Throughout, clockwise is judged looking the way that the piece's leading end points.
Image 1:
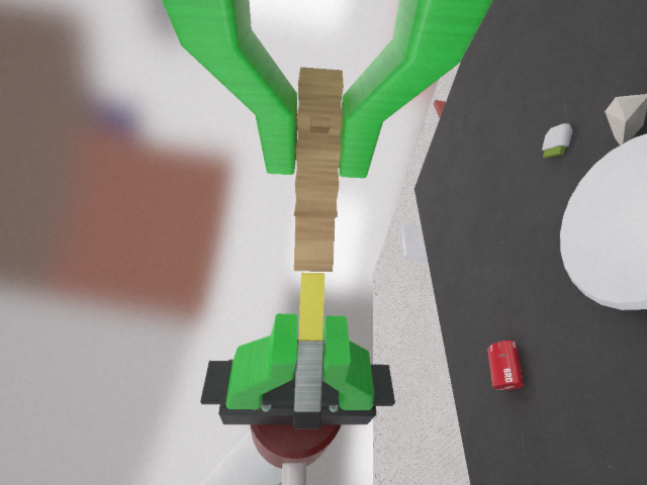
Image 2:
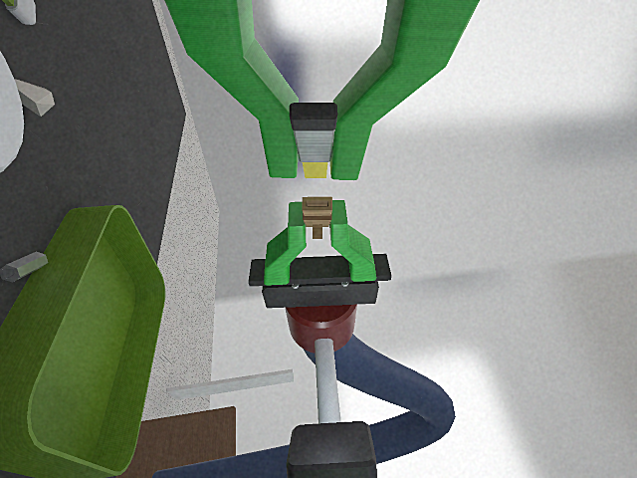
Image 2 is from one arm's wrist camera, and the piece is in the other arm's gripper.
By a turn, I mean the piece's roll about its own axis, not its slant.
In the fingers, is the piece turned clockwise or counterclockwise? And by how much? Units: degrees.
counterclockwise, 2.0 degrees
